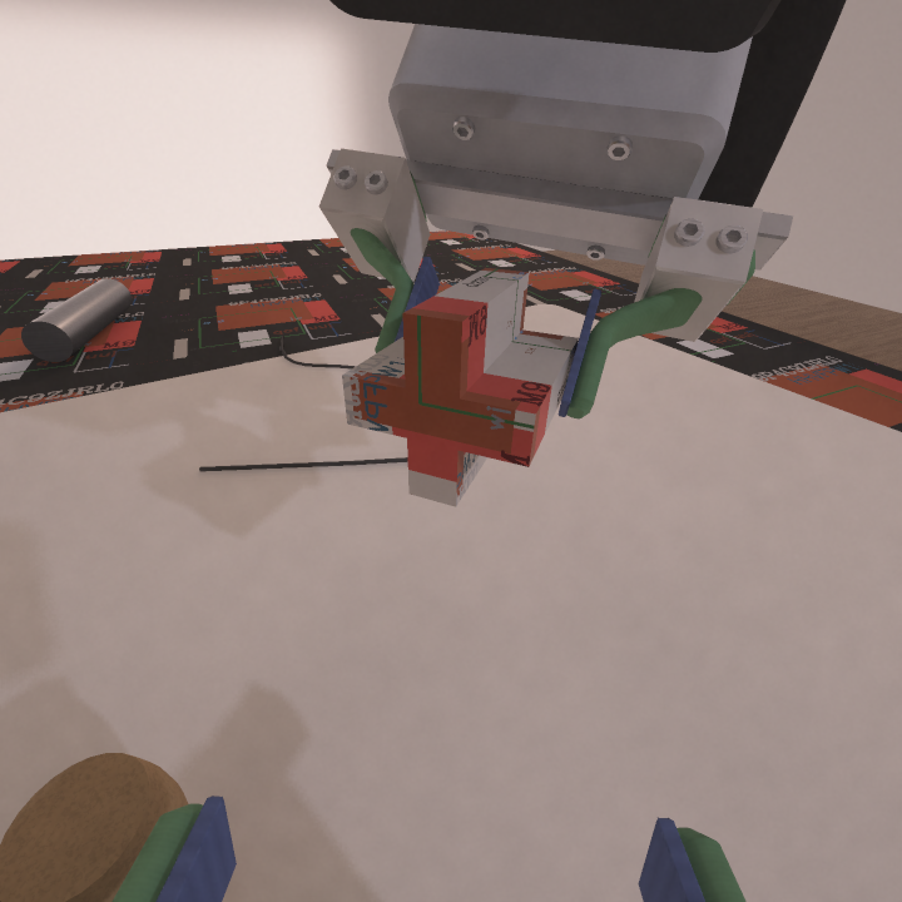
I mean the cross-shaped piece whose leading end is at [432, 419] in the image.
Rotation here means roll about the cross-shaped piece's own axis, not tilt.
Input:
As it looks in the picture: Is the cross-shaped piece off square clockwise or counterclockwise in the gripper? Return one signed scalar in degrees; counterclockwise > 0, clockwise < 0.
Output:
+5
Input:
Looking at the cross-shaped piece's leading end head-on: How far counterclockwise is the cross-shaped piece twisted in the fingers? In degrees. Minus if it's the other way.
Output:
+5
